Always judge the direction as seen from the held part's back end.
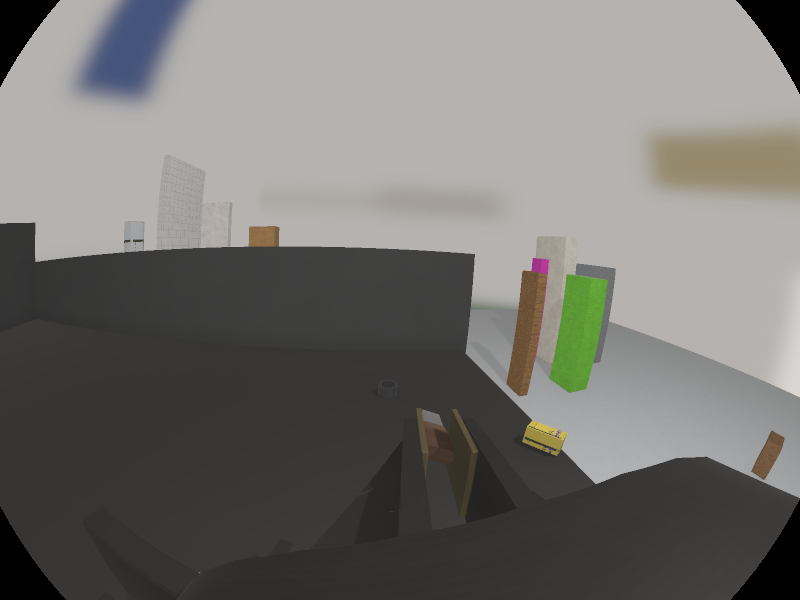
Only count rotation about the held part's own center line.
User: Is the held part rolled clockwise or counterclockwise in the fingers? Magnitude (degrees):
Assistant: 16° clockwise
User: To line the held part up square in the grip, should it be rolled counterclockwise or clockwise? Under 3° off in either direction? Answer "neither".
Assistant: counterclockwise
